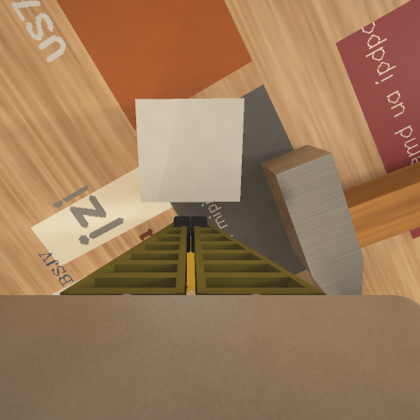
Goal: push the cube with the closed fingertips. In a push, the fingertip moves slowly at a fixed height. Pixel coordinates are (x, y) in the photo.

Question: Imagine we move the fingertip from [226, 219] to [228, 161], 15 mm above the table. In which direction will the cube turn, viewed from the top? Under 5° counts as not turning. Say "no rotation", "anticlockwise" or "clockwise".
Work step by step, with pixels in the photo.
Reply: In the photo, it goes mostly up.
The center of mass is at [189, 145].
The push's line passes right of the center of mass.
Pushing up, right of the center of mass, turns it counterclockwise.
Answer: anticlockwise
